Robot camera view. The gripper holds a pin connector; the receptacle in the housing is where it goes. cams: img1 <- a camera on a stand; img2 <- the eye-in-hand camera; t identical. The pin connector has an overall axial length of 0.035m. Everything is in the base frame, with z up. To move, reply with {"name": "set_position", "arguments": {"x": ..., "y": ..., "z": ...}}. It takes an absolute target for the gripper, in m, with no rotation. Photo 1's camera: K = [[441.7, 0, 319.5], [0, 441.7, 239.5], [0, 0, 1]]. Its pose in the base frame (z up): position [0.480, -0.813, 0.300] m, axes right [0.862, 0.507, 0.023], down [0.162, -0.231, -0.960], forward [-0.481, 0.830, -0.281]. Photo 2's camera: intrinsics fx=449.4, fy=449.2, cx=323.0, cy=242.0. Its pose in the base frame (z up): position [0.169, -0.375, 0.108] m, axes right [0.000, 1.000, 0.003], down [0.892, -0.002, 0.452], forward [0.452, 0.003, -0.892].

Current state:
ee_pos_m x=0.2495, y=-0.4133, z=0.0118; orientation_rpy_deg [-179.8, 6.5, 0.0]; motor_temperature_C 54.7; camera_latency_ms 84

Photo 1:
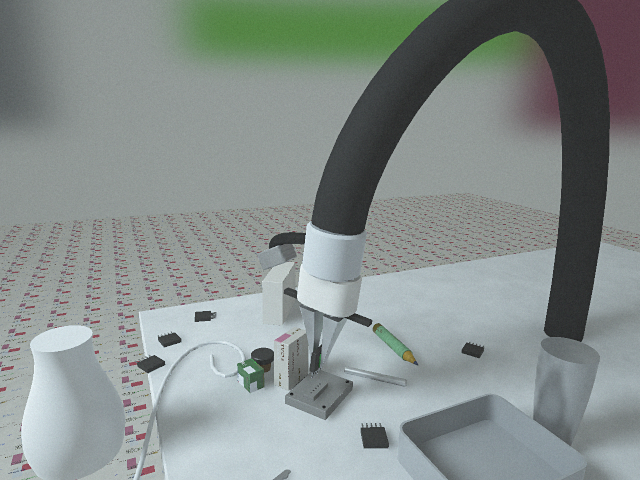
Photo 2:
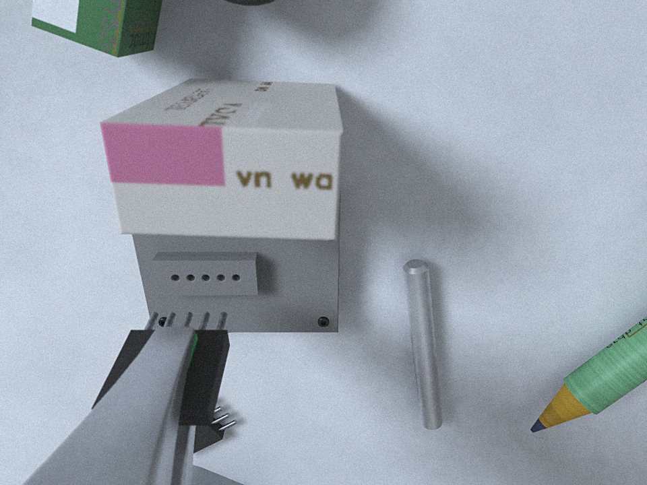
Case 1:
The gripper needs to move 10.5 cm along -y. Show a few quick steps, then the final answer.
Now at x=0.2495, y=-0.4133, z=0.0118
Move by x=0.0000, y=-0.1050, z=0.0000
x: 0.2495 + 0.0000 = 0.2495
y: -0.4133 - 0.1050 = -0.5183
z: 0.0118 + 0.0000 = 0.0118
Answer: {"name": "set_position", "arguments": {"x": 0.2495, "y": -0.5183, "z": 0.0118}}

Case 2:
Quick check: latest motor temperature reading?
54.7 C
